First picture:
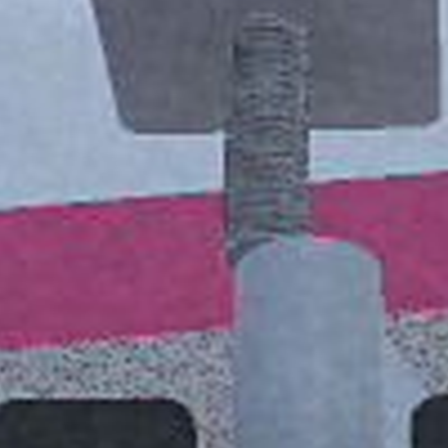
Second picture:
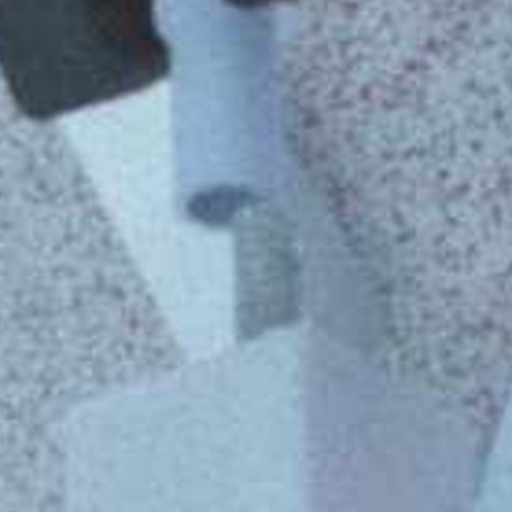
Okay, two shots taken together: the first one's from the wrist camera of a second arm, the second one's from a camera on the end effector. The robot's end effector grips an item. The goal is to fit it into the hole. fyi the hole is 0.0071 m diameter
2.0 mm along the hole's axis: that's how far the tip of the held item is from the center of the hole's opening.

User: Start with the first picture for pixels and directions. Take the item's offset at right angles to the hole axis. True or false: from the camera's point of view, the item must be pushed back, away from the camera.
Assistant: False

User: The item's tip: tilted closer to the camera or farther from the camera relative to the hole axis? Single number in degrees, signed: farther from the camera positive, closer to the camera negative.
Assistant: 0
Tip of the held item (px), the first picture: (263, 259)
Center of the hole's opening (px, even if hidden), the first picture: (308, 274)
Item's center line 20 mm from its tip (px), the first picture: (269, 19)
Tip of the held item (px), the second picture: (266, 221)
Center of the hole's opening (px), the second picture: (227, 207)
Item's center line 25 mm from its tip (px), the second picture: (272, 494)
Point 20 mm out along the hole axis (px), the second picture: (230, 419)
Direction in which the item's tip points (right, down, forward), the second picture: [-0.02, -0.94, 0.34]
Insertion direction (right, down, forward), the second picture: [-0.02, -0.94, 0.34]
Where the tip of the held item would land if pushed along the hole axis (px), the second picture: (265, 201)
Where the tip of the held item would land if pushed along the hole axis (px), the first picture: (262, 285)
